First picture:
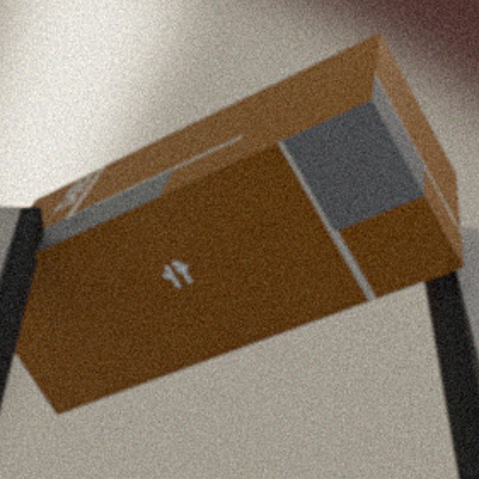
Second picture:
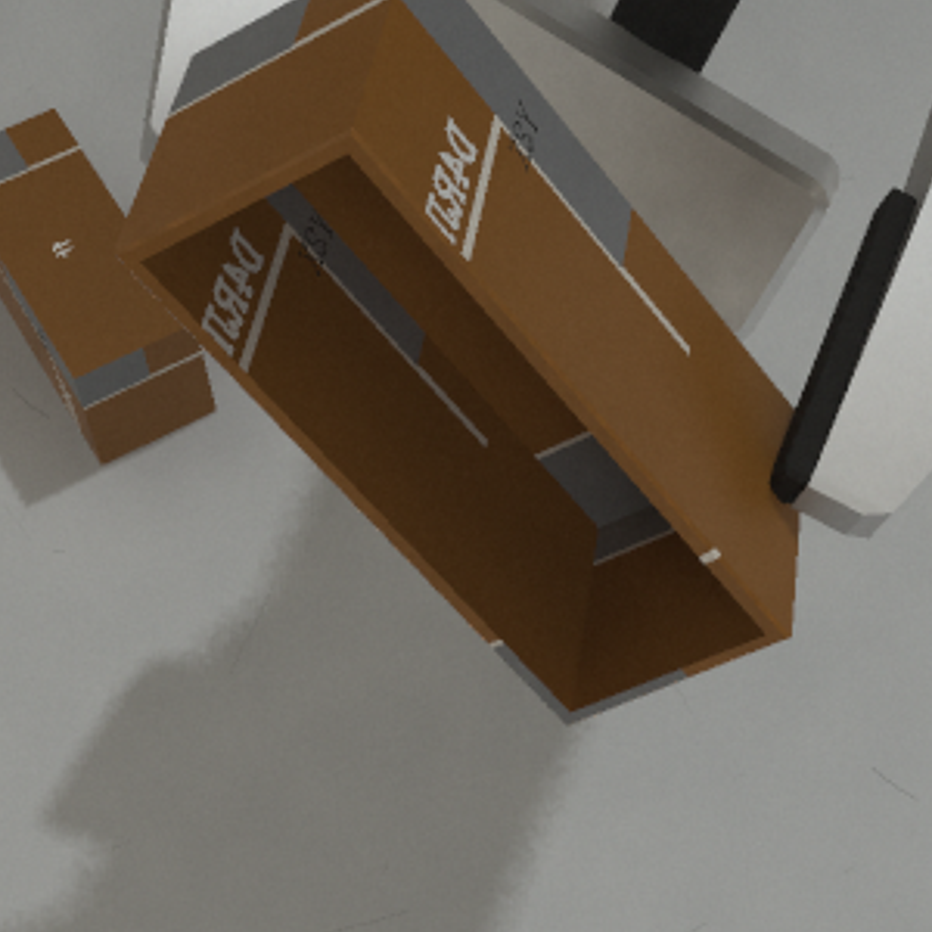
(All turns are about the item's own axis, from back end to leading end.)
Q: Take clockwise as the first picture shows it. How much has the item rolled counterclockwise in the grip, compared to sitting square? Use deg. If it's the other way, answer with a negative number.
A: 32
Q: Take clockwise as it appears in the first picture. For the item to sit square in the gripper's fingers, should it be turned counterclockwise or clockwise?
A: clockwise
